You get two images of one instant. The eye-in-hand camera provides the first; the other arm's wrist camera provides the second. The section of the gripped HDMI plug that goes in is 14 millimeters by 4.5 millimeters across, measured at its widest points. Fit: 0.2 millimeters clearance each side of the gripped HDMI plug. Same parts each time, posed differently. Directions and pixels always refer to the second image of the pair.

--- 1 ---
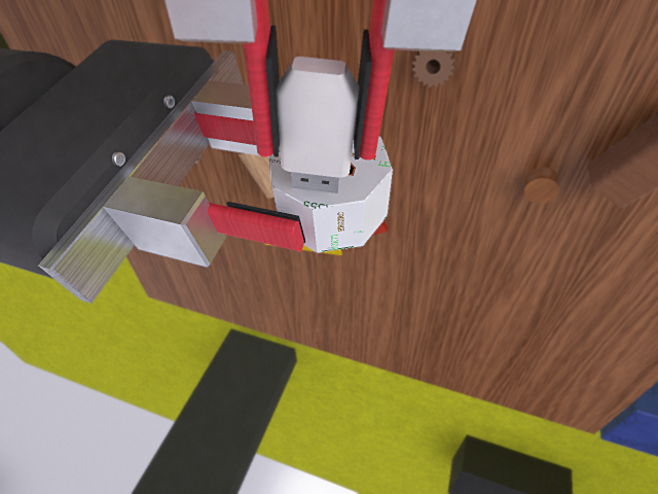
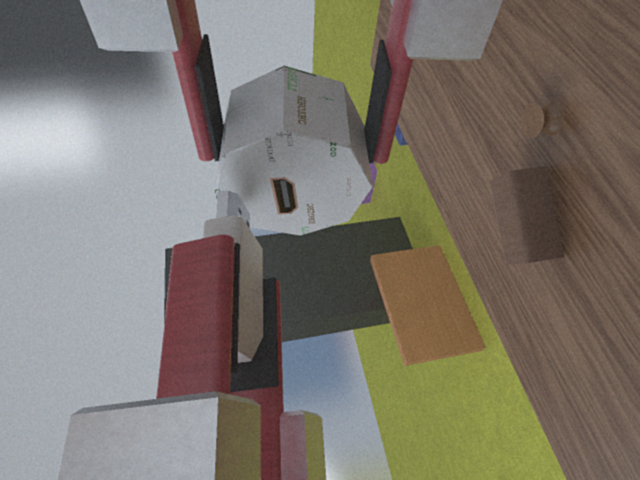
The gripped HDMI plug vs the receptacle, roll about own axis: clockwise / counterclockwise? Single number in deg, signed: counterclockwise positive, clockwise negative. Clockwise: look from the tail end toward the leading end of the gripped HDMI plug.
7
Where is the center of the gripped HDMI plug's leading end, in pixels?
x=236, y=205
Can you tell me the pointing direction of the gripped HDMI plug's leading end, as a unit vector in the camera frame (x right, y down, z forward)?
[-0.07, -0.88, 0.47]

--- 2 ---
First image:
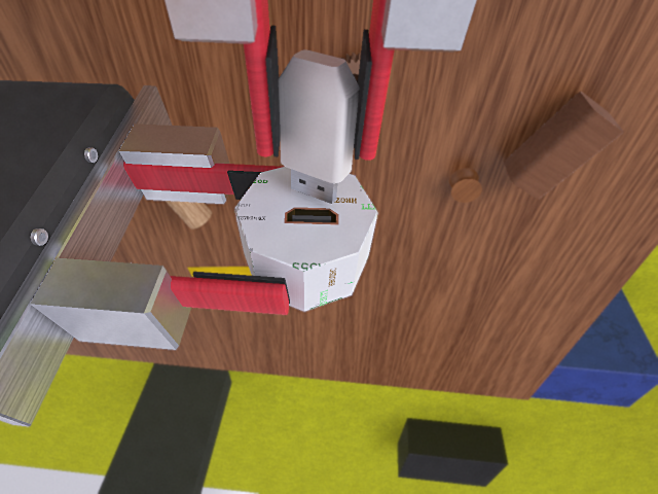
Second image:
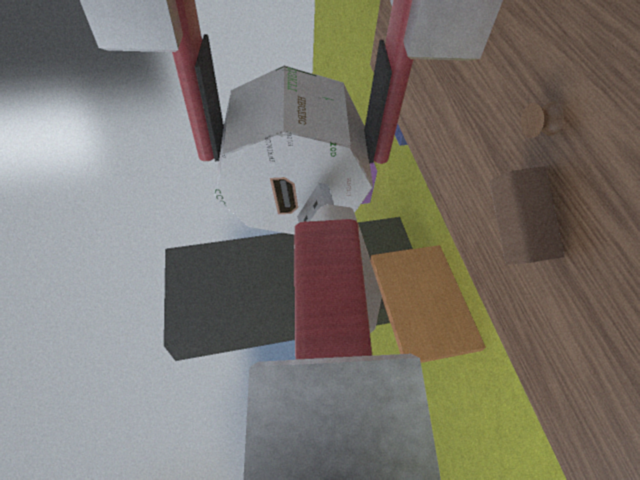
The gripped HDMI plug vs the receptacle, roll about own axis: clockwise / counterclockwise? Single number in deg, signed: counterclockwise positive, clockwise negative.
-29
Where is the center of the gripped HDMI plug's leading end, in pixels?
x=314, y=200
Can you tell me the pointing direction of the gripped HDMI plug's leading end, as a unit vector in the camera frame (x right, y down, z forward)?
[-0.21, -0.82, 0.52]

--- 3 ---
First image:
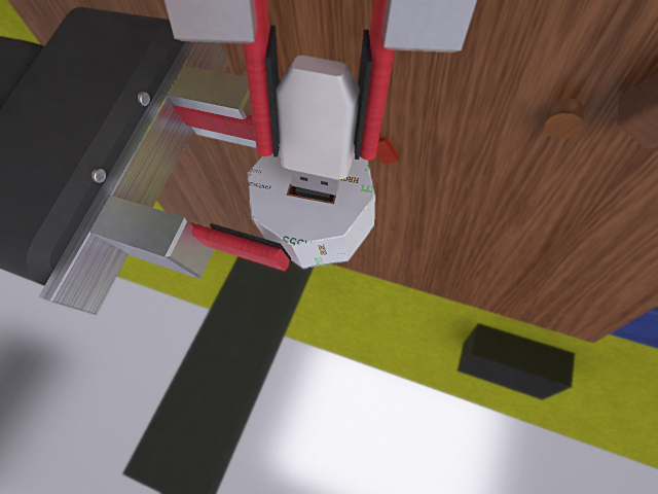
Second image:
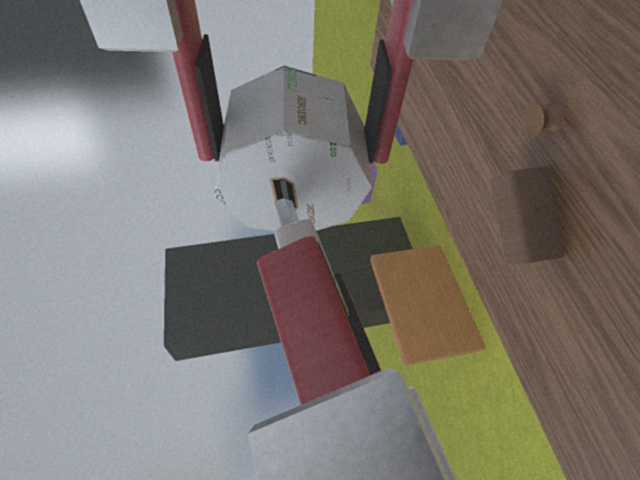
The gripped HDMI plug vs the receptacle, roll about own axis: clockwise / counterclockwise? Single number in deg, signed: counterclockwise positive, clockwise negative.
0
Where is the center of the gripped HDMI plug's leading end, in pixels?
x=285, y=213
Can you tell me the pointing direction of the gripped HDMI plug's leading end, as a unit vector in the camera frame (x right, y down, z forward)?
[-0.33, -0.82, 0.46]
